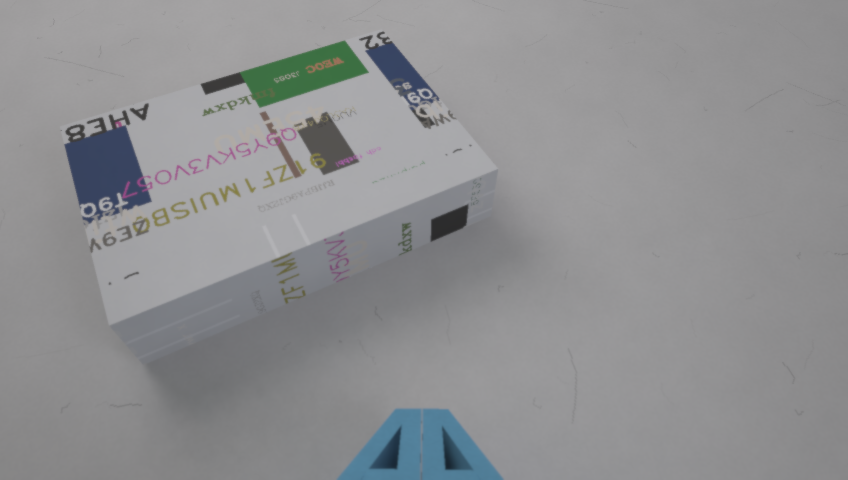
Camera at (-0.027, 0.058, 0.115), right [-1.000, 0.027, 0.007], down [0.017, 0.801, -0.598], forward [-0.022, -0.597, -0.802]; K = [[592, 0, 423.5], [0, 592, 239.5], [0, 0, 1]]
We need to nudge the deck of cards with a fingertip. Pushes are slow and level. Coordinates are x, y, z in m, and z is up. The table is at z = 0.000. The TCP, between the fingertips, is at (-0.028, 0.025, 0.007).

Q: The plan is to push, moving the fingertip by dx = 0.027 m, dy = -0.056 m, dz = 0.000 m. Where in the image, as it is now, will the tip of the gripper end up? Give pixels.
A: (299, 213)

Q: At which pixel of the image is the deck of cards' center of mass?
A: (280, 172)

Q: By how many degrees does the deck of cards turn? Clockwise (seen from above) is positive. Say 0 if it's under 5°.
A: 0

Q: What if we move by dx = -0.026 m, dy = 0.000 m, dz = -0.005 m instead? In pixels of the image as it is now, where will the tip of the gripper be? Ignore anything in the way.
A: (561, 459)

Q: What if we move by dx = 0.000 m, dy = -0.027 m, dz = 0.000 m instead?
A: (418, 321)
